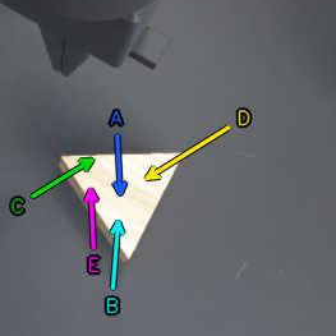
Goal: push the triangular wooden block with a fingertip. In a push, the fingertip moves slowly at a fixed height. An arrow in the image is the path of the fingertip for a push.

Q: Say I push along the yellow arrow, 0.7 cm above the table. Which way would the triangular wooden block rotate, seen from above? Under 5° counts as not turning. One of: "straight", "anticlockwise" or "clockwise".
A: straight

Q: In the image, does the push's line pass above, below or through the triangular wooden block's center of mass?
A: Through it

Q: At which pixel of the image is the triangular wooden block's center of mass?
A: [121, 192]

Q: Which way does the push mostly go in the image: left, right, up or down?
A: left

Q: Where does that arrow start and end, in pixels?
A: From [228, 127] to [147, 177]
